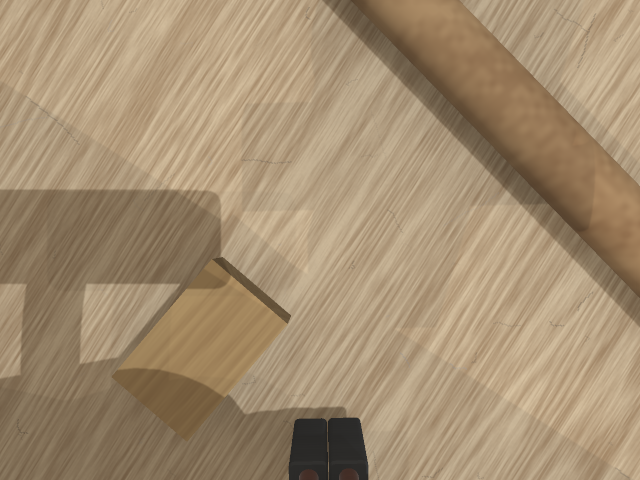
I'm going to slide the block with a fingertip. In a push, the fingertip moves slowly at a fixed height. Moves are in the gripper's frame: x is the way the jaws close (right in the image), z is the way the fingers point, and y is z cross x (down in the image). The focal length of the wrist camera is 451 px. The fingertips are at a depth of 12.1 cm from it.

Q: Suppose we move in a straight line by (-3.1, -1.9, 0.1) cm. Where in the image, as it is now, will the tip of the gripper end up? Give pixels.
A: (211, 382)

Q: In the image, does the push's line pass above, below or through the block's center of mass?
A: Below it

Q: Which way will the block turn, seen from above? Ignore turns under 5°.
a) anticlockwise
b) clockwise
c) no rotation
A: b
